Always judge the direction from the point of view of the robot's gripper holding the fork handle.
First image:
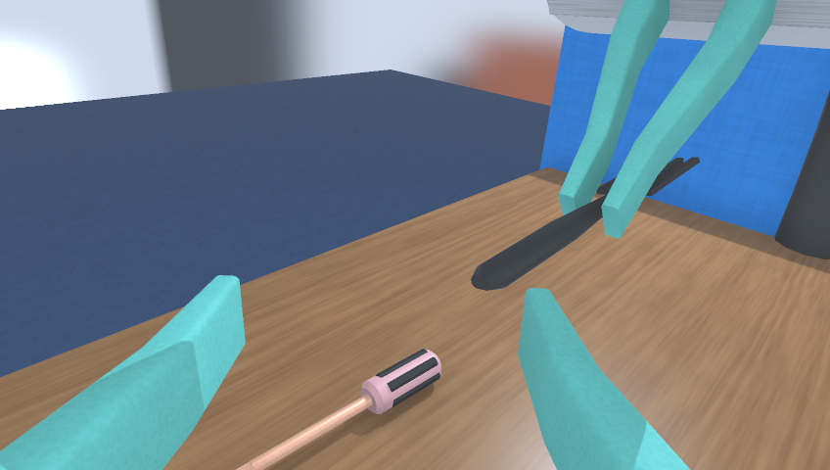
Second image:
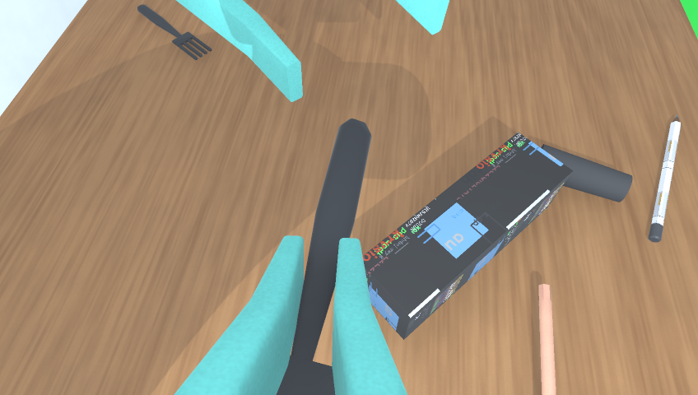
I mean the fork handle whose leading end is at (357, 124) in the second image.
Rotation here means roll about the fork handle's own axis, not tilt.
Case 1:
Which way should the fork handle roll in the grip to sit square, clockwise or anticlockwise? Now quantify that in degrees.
15.9° anticlockwise

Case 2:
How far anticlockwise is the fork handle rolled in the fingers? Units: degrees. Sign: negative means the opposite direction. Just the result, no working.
-15.9

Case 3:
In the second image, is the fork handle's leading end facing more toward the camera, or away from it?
away

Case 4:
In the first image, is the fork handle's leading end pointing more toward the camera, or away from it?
toward
